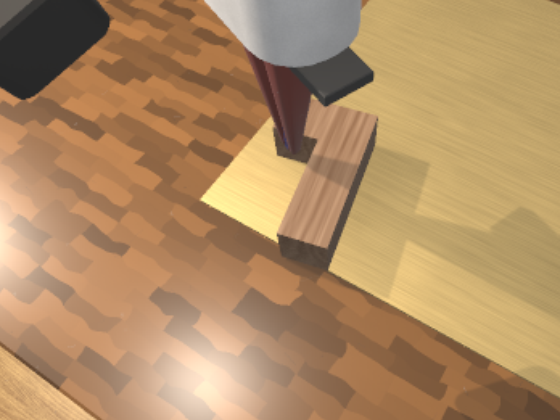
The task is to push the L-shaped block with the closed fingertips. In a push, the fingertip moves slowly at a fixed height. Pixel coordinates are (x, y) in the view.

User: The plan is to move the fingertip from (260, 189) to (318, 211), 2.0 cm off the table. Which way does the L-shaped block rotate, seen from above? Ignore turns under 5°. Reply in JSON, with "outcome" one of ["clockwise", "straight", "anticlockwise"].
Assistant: {"outcome": "anticlockwise"}
